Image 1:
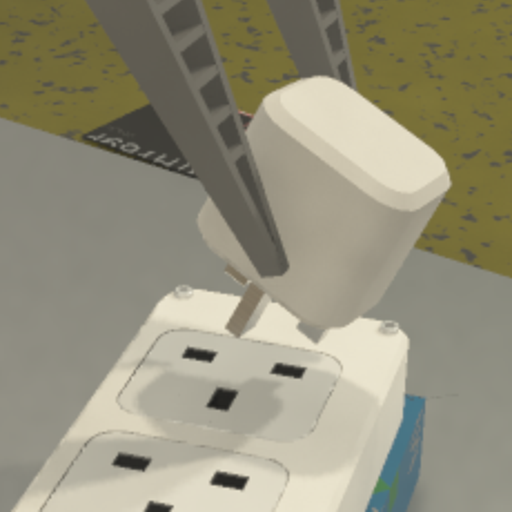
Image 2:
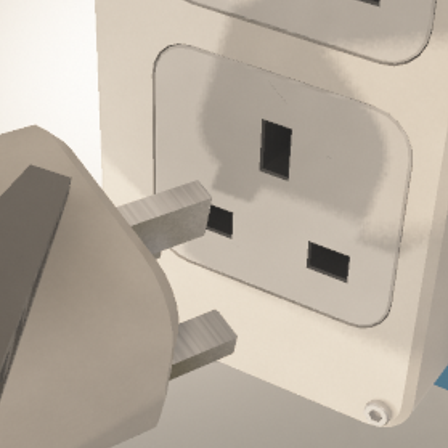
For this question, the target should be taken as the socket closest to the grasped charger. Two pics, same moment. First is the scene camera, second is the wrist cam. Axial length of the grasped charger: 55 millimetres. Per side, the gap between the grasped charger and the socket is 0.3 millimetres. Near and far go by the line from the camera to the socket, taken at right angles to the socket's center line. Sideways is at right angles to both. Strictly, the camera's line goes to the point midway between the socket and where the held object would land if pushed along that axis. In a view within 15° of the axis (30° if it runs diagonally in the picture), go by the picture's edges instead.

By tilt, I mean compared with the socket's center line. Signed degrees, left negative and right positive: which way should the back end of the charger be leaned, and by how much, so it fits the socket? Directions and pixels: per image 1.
-24°
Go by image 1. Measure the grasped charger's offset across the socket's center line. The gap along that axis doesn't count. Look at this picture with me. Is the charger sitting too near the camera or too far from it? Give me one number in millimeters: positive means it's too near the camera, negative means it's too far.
-1.1 mm
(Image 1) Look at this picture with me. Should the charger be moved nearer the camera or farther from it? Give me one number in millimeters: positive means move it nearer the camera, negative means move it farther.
+1.1 mm
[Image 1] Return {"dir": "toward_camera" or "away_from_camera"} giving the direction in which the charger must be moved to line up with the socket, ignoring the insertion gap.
{"dir": "toward_camera"}
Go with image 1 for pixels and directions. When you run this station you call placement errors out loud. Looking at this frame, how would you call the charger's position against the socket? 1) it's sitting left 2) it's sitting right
2
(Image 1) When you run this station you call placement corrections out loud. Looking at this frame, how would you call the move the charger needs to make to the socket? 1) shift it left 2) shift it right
1
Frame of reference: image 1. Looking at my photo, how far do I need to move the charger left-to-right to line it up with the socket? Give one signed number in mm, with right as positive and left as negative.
-4.3 mm
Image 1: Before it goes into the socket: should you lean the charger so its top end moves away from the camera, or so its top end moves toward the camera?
away
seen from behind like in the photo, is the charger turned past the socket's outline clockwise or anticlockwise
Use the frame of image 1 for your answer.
clockwise
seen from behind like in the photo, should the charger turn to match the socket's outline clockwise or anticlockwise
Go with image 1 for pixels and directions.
anticlockwise
